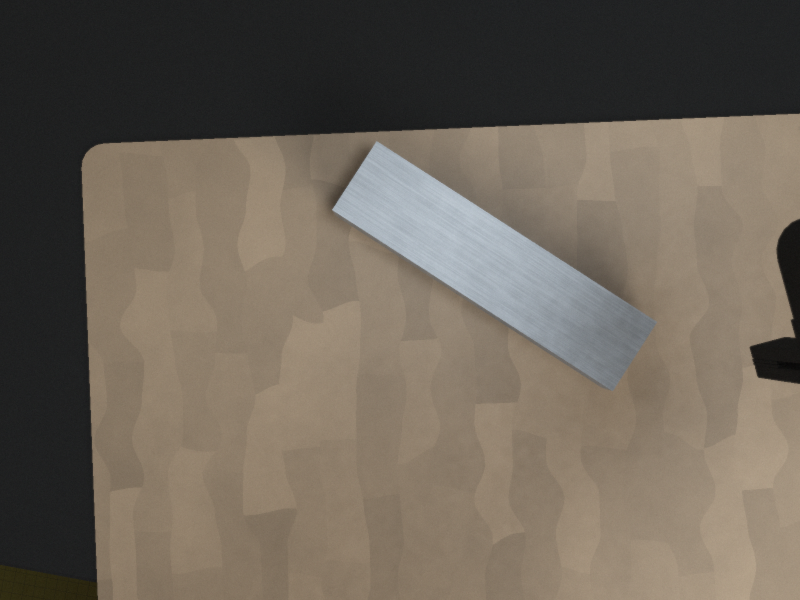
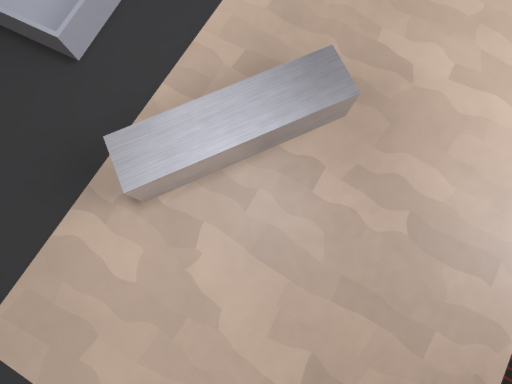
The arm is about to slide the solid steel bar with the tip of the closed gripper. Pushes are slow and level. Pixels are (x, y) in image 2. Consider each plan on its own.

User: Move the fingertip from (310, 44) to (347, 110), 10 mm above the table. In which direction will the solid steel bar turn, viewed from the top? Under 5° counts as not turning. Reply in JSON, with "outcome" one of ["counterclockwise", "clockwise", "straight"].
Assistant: {"outcome": "clockwise"}

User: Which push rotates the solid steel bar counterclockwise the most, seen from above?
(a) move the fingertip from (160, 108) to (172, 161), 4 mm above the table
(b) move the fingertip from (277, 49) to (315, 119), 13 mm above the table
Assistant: (a)

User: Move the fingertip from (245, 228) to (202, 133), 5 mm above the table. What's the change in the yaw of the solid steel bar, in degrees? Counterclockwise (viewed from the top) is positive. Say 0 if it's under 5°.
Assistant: -25

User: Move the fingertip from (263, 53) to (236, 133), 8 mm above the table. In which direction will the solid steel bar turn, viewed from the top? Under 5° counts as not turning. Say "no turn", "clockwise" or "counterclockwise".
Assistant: clockwise

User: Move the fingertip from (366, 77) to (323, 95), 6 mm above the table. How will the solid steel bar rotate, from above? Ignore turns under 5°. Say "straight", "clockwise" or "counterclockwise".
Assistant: straight

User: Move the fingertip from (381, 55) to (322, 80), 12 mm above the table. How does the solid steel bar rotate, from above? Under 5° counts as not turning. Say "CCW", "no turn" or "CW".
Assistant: no turn

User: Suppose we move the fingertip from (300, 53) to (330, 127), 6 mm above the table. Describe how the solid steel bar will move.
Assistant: It slides, and turns clockwise by about 30° (seen from above).

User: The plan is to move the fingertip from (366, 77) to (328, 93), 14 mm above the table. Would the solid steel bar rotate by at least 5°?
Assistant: No

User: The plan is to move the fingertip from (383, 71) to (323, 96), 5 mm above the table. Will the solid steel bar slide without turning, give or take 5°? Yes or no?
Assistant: Yes

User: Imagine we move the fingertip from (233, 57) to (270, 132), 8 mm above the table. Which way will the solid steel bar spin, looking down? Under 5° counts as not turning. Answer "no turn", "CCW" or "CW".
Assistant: CW
